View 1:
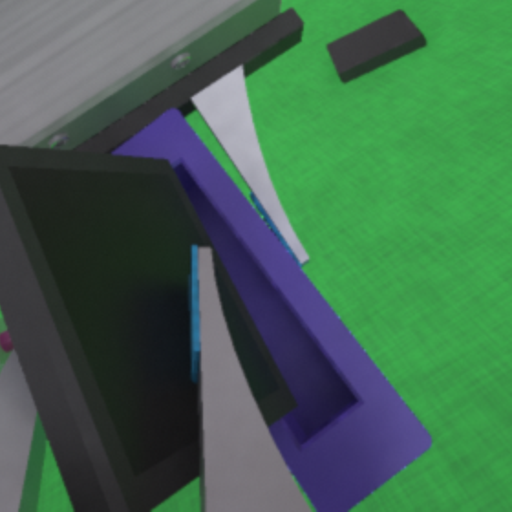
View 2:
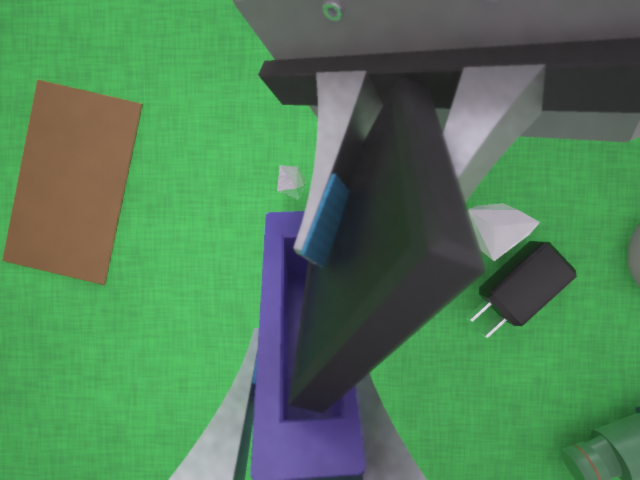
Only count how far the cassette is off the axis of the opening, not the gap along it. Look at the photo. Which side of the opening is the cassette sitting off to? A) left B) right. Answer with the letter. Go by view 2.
B
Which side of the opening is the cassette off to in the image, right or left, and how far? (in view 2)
Right, 2.1 mm
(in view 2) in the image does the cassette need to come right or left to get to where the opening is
left
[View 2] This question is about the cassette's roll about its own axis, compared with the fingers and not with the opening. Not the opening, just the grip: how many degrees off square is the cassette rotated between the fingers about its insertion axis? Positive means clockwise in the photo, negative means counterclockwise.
-33°
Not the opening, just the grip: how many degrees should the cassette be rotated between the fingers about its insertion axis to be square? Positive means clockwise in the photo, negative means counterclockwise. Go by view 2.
33°
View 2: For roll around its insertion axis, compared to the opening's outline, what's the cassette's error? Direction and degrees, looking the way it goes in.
Clockwise 8°
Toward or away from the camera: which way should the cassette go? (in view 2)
Away from the camera
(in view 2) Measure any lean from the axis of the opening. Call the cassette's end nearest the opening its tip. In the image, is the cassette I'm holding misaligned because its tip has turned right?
No
